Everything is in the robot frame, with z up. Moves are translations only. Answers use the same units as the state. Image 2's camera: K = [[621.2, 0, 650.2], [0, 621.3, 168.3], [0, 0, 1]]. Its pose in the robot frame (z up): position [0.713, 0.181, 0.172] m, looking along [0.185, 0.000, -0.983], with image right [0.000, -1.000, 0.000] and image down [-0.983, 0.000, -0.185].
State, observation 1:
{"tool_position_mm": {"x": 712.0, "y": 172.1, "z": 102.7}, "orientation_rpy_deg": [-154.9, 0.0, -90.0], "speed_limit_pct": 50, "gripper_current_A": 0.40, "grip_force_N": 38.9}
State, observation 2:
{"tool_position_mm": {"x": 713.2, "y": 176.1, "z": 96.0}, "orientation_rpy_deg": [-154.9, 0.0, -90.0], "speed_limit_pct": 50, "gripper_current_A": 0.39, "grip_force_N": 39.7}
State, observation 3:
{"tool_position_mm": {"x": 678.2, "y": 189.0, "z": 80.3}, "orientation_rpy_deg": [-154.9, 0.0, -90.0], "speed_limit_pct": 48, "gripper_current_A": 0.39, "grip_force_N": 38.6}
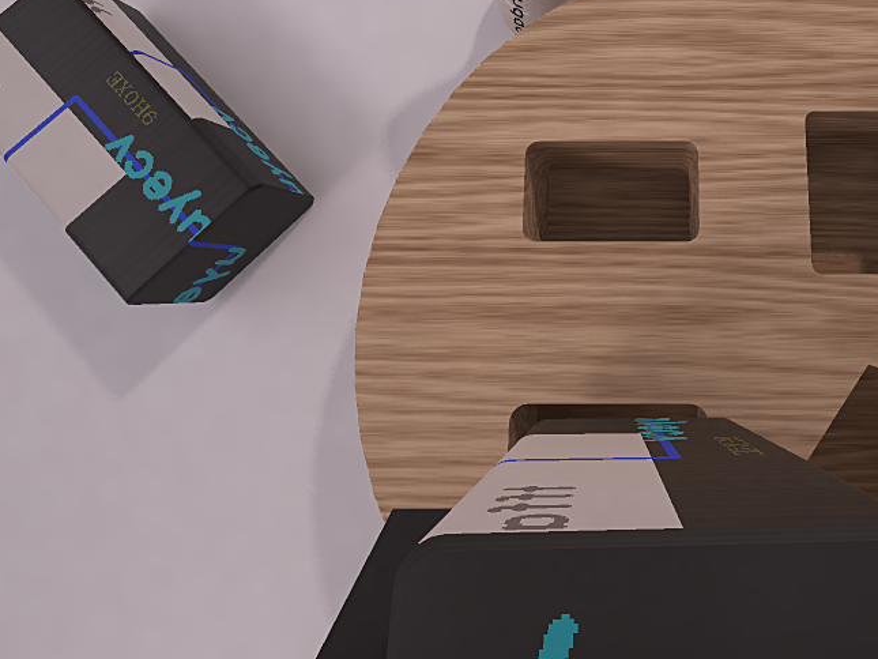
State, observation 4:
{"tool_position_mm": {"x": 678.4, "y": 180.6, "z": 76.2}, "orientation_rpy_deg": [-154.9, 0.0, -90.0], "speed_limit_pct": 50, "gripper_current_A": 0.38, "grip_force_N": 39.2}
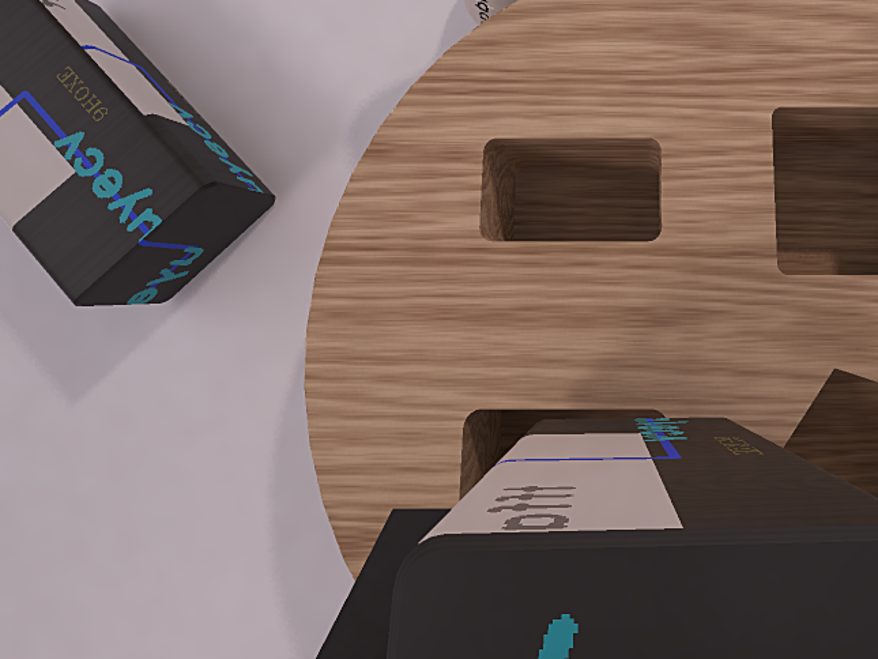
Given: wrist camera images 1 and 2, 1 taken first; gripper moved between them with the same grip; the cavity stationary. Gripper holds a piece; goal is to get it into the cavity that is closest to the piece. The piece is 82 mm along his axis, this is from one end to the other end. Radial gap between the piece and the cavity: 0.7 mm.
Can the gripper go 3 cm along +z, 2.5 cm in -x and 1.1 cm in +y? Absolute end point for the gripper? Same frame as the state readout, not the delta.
{"x": 653.4, "y": 191.6, "z": 106.2}

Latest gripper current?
0.38 A

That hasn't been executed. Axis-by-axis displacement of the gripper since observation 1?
{"x": -33.6, "y": 8.5, "z": -26.5}
